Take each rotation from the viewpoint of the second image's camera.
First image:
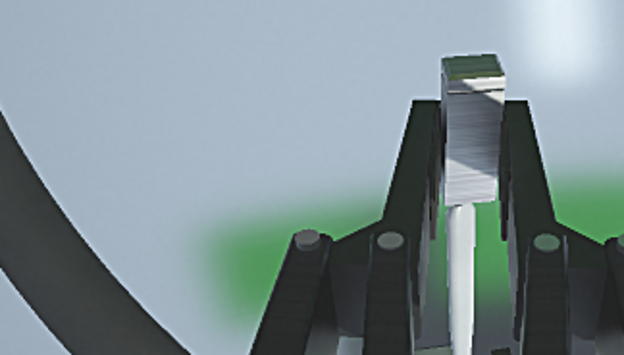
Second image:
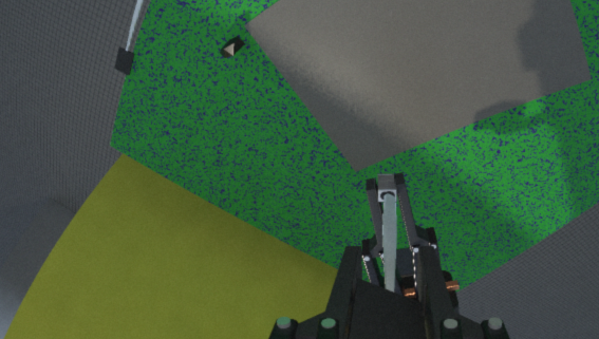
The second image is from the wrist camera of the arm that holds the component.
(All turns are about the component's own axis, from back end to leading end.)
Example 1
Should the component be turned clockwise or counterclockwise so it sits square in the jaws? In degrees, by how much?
Counterclockwise, 25.1°
